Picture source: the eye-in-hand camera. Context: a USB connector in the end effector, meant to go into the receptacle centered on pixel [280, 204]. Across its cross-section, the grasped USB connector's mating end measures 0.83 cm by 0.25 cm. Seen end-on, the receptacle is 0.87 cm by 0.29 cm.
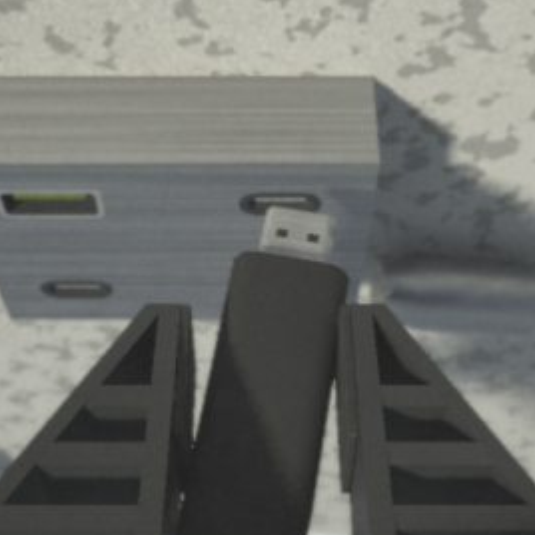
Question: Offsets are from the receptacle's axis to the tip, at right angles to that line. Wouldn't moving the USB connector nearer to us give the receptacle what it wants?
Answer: No

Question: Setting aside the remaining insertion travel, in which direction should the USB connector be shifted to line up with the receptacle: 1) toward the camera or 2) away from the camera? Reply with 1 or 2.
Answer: 2

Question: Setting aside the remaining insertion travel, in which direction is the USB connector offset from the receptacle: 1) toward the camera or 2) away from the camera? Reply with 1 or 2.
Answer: 1

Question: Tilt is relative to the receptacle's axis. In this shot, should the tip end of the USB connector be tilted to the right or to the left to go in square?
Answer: It should be tilted to the left.

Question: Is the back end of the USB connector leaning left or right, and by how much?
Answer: Left, 10.9°

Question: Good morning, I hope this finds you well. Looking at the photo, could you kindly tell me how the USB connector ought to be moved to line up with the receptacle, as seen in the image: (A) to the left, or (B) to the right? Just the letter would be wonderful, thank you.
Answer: A

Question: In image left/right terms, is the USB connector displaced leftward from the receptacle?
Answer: No

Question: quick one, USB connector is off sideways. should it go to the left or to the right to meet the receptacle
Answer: to the left

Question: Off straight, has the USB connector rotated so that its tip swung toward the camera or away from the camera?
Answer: Toward the camera
